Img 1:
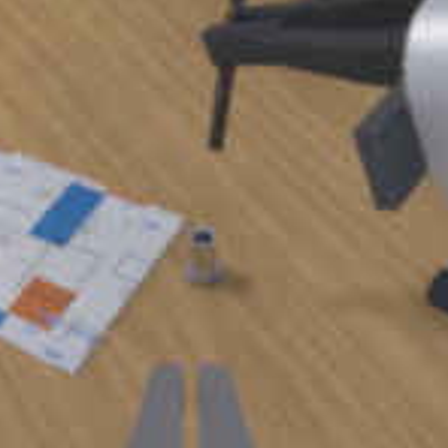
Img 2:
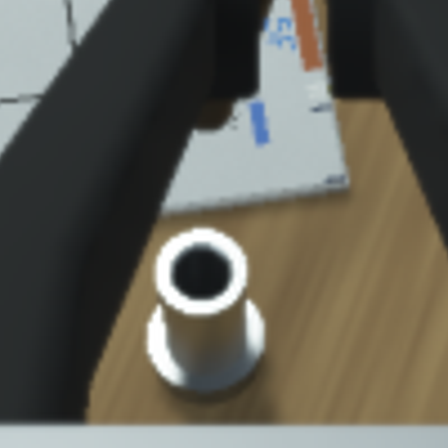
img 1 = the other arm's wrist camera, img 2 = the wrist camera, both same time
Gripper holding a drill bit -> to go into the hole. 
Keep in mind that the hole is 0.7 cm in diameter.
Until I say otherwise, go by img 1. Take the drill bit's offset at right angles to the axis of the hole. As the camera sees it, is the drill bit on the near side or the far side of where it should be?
the near side

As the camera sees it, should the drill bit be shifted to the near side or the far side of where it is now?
the far side

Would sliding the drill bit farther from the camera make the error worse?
No

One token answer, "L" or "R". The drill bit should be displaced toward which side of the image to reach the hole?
L

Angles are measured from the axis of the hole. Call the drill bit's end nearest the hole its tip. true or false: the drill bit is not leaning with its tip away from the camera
true

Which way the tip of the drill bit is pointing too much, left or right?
It points too much to the left.

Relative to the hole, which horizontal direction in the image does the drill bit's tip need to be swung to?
Right

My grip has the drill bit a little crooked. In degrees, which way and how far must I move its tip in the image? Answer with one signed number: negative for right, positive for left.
-7°
